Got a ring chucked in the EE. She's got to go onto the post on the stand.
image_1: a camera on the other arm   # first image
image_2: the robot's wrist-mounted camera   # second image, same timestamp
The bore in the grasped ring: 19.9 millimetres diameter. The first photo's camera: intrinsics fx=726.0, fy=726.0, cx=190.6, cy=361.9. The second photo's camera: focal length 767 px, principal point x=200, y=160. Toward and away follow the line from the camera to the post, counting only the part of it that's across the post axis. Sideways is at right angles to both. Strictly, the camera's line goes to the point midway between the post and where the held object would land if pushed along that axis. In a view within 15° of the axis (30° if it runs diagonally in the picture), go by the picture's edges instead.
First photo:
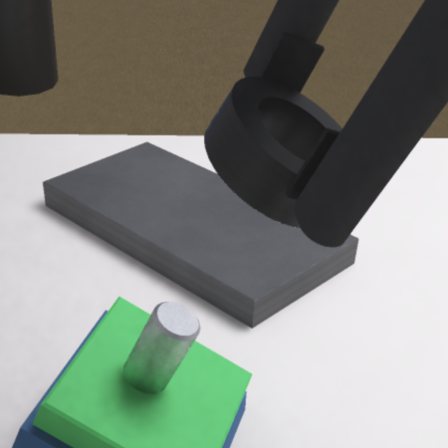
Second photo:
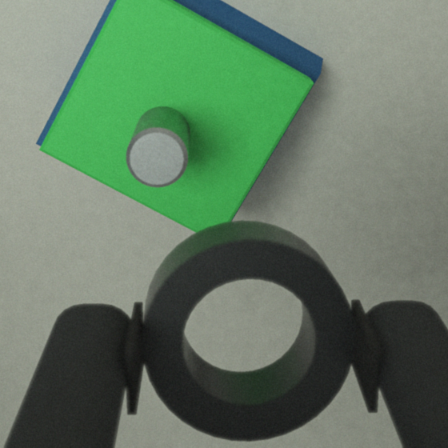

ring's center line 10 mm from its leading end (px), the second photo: x=248, y=339
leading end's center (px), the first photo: x=268, y=172
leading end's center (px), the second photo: x=242, y=314
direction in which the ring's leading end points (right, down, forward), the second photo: [-0.04, -0.17, 0.98]
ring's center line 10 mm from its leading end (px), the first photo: x=296, y=136
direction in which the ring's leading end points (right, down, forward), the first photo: [-0.48, 0.56, 0.68]
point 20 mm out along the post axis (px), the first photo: x=205, y=271
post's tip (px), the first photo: x=178, y=318

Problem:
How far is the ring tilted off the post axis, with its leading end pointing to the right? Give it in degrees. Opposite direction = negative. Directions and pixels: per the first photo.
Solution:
-6
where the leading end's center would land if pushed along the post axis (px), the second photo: x=230, y=192
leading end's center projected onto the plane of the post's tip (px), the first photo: x=157, y=362
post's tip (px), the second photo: x=156, y=158

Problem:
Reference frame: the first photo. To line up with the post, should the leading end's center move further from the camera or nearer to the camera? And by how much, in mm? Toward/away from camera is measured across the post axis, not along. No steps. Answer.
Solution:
further, 19.9 mm

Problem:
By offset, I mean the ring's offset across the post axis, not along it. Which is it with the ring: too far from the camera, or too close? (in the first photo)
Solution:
Too close to the camera, 19.9 mm.
